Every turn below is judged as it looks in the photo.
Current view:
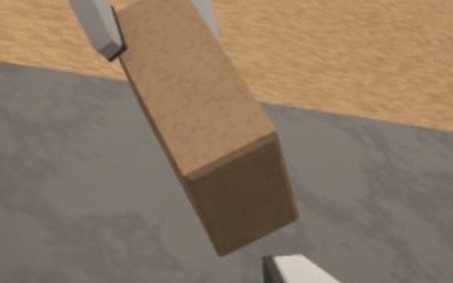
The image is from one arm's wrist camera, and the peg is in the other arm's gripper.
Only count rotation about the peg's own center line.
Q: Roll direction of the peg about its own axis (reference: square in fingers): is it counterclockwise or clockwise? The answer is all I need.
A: clockwise
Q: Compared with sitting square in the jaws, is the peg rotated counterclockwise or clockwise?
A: clockwise
